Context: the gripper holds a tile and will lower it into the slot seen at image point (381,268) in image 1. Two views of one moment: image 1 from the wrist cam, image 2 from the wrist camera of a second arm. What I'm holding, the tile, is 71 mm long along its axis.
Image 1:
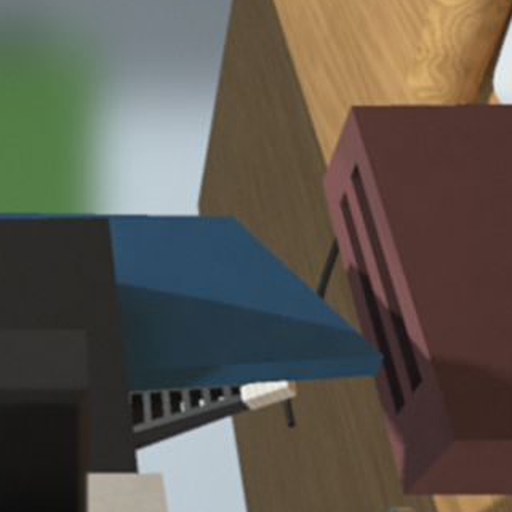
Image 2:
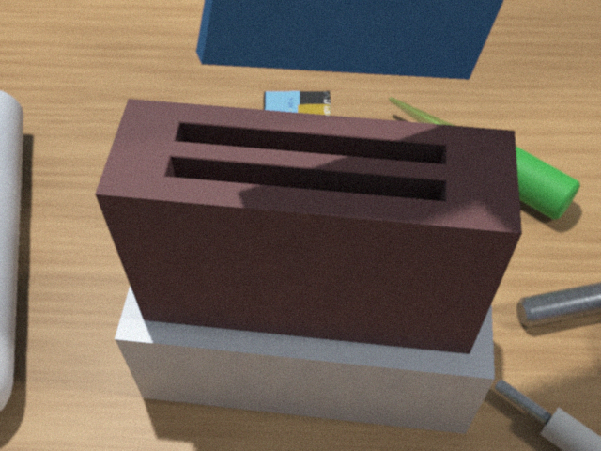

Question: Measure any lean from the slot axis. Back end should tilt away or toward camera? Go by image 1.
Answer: away
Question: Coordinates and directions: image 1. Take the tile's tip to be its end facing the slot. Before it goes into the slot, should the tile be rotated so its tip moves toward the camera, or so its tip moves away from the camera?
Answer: It should be rotated so its tip moves toward the camera.
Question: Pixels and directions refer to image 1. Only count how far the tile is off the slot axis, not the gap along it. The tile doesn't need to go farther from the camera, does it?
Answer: Yes, it does.
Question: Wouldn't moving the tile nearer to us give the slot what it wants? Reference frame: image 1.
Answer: No
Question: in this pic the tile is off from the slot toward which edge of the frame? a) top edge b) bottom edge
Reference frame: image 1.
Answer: b
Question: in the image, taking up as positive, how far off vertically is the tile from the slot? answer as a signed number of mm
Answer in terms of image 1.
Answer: -3.7 mm
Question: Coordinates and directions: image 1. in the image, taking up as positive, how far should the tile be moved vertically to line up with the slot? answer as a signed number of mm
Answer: +3.7 mm
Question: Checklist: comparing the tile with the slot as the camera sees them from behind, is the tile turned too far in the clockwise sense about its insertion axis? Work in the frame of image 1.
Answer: No
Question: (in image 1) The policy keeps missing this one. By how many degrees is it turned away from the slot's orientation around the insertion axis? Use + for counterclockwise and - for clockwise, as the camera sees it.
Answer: 24°
